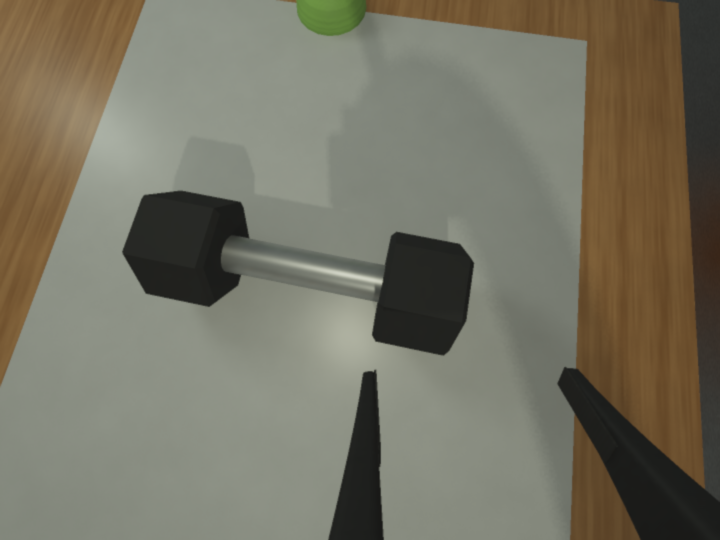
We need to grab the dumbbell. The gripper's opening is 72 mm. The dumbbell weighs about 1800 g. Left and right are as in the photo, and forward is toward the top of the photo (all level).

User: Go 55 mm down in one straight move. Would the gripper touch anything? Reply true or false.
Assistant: false
